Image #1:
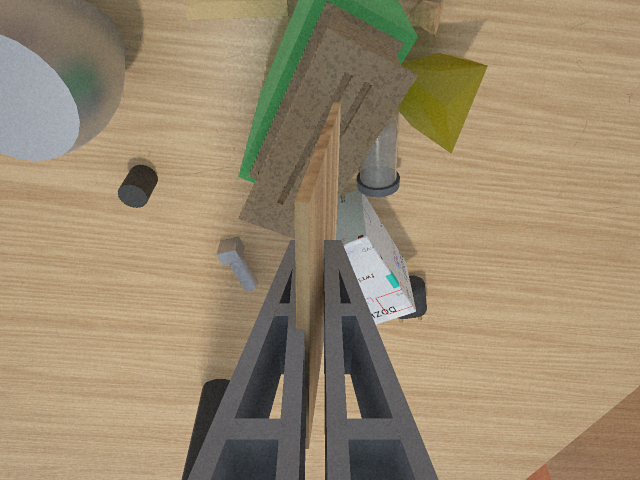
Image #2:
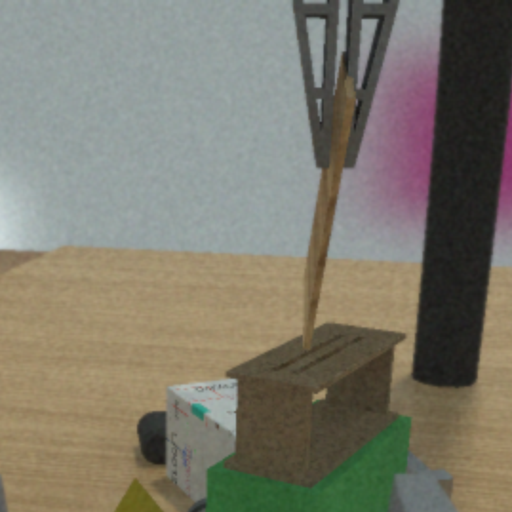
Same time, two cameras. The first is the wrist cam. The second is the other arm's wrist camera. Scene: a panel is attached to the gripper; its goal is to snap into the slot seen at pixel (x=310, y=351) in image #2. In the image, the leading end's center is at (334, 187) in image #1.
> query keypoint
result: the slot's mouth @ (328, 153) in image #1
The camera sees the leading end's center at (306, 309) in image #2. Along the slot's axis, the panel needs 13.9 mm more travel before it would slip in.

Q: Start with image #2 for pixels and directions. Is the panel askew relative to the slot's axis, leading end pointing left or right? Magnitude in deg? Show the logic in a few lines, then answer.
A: Leading end at (306, 309)
50 mm back along its center line: (330, 175)
If it were straight, that would be at (314, 167)
The difference has a component of 16.0 px right
At about 2.96 px/mm, that's 16.0 / 2.96 = 5.4 mm
Its rear end leans asin(5.4 / 50) = 6° that way, so its leading end points left
=> Left, 6°
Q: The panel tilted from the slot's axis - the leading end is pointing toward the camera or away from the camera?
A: Away
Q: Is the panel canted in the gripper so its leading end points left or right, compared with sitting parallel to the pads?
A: Left
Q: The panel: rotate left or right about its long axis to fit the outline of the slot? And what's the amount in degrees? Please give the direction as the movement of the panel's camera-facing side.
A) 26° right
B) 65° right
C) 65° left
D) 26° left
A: D
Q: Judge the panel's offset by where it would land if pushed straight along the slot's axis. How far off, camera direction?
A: 5.5 mm too far from the camera.
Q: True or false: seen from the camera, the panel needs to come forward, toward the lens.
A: True
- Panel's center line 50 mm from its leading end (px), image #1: (320, 258)
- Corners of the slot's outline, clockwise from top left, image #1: (364, 82), (372, 85), (299, 211), (293, 208)
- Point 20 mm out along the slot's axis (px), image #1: (328, 184)
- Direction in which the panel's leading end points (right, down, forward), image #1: [0.10, -0.46, 0.88]
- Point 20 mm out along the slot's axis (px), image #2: (314, 296)
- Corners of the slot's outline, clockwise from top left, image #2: (270, 369), (339, 333), (346, 334), (277, 371)
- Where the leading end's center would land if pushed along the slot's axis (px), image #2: (304, 346)
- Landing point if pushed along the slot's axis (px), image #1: (333, 166)
